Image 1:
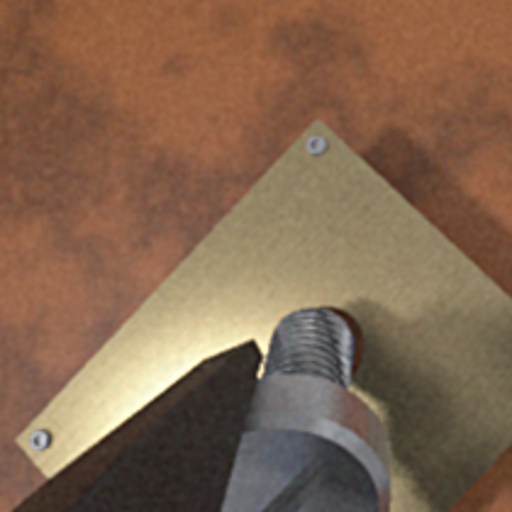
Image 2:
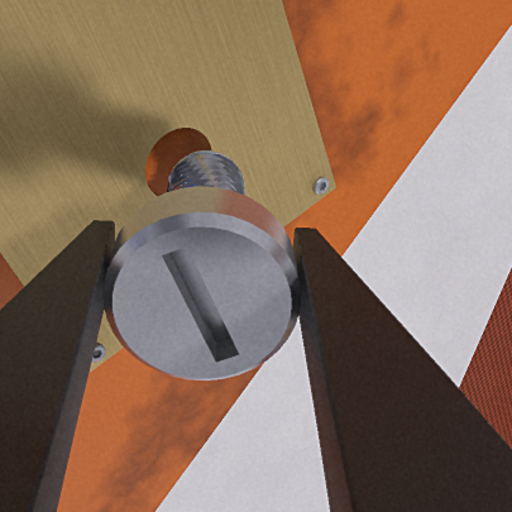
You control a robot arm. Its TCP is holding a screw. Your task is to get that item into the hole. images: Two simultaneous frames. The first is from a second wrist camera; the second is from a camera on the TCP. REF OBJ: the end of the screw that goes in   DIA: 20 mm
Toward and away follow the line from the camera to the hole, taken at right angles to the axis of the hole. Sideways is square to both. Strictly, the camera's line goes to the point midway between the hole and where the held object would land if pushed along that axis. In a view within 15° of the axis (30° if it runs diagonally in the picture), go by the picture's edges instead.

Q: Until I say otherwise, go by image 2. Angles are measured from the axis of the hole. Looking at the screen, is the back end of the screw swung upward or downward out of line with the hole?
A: downward
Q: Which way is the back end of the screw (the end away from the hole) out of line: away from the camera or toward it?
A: Toward it
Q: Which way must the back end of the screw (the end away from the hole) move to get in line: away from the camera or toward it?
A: Away from the camera
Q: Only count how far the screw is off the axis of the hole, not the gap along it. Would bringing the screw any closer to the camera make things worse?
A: No
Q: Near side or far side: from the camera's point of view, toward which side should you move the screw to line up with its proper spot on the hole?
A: Near side
